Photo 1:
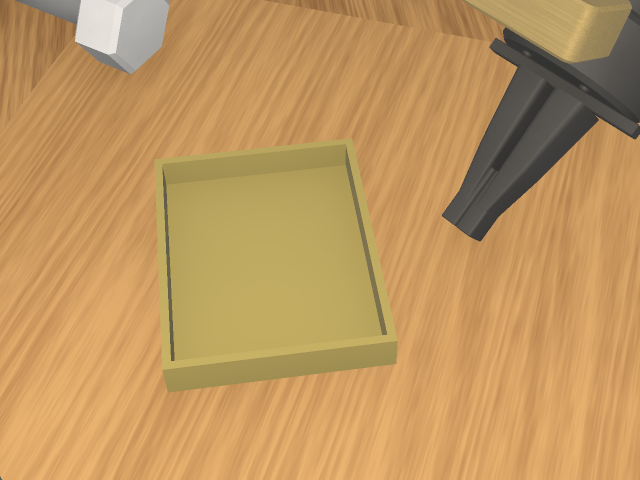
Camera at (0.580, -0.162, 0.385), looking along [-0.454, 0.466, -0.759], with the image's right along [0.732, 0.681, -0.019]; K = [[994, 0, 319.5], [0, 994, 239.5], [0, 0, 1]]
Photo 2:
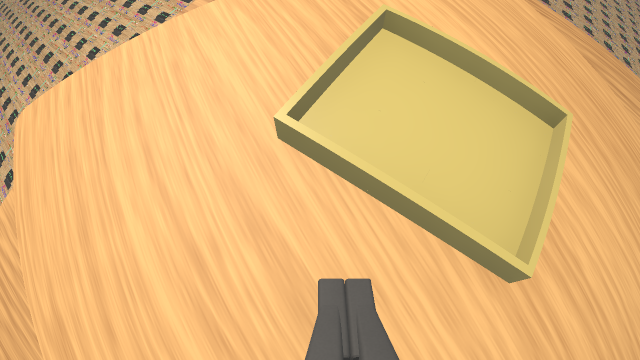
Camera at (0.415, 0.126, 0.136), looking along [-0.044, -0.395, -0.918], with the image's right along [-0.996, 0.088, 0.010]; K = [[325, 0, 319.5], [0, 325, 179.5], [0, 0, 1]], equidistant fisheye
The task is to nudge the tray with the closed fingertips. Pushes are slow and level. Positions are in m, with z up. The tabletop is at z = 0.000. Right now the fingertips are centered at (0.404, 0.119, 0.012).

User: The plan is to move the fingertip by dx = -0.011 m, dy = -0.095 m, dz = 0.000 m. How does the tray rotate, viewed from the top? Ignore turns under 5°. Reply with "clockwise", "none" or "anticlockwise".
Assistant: clockwise

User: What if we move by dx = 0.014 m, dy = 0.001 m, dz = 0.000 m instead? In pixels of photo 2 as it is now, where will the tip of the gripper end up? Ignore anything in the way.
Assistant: (306, 297)

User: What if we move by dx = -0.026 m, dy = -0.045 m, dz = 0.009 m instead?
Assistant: (398, 168)

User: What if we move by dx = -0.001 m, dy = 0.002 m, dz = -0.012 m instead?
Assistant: (344, 300)

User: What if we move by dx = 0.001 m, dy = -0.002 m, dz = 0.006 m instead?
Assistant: (342, 286)
